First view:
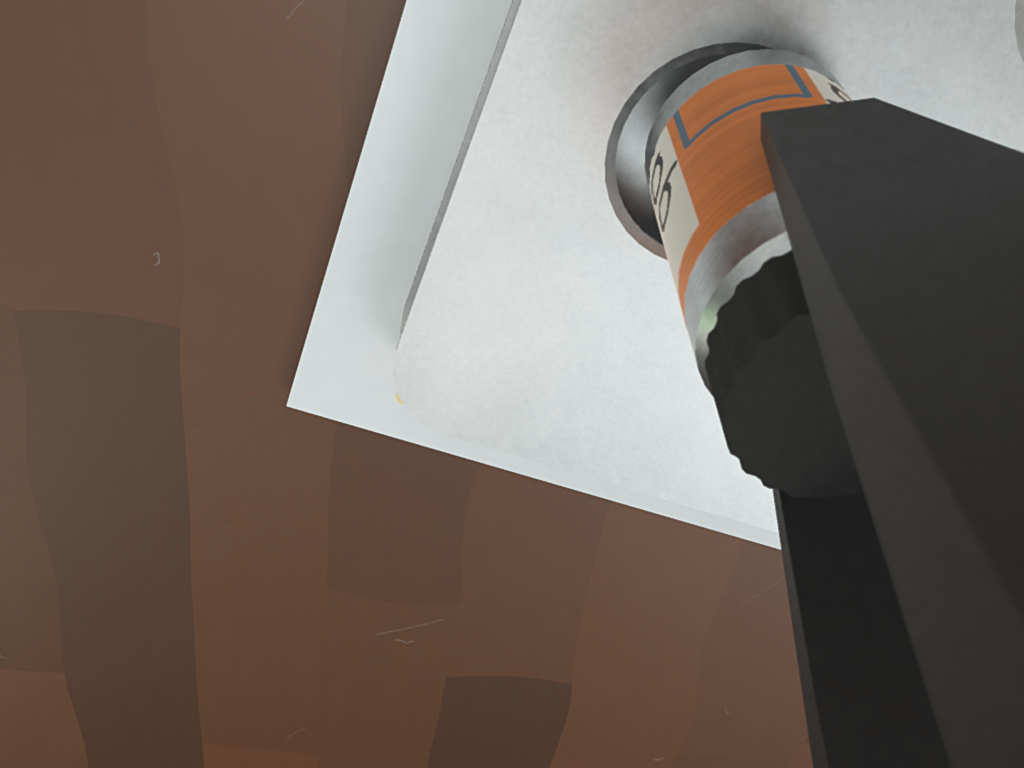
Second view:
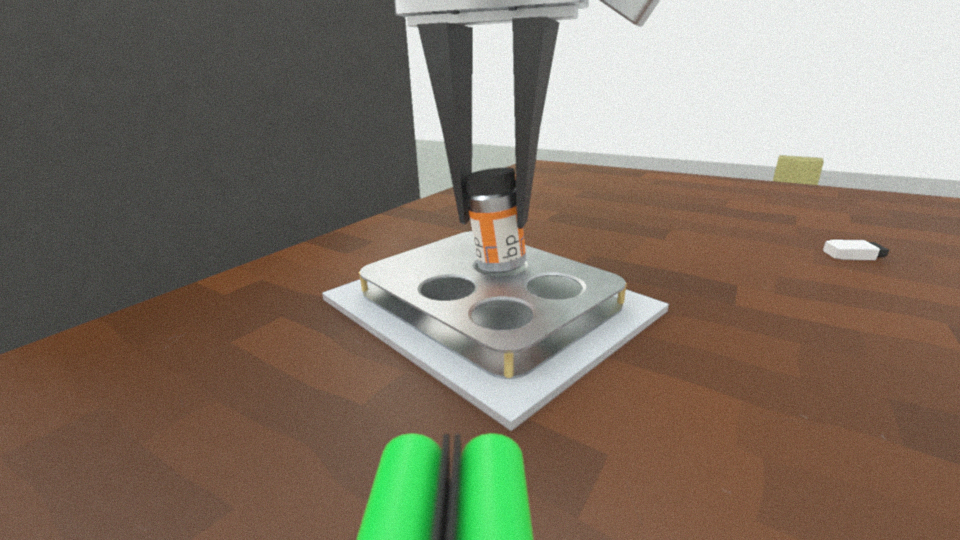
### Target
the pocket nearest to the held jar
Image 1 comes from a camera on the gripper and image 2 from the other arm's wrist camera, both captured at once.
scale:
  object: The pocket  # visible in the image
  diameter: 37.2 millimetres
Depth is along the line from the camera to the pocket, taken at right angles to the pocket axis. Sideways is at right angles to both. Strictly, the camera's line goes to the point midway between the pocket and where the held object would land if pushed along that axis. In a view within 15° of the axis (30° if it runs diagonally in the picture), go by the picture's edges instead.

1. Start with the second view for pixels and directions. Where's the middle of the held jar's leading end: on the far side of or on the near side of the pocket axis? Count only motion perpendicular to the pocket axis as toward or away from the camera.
Near side
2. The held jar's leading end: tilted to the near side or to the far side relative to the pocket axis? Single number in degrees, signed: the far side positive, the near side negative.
-2
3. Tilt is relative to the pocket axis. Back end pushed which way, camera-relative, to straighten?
Toward the camera.
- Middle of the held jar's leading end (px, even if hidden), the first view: [745, 146]
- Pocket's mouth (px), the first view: [720, 162]
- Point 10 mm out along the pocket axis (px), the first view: [732, 182]
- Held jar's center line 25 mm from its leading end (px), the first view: [780, 220]
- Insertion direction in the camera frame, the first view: [-0.01, -0.54, 0.84]
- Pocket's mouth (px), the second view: [500, 264]
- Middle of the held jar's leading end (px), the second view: [502, 264]
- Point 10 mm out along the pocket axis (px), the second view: [499, 252]
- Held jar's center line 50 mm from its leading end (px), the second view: [493, 197]
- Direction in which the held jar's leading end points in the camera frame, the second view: [0.15, 0.92, 0.37]
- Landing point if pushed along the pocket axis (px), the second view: [502, 267]
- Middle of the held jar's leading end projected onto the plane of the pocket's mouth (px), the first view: [743, 142]
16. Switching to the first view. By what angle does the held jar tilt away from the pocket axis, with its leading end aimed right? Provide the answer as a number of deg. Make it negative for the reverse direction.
4
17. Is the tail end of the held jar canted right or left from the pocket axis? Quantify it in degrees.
Left, 4°
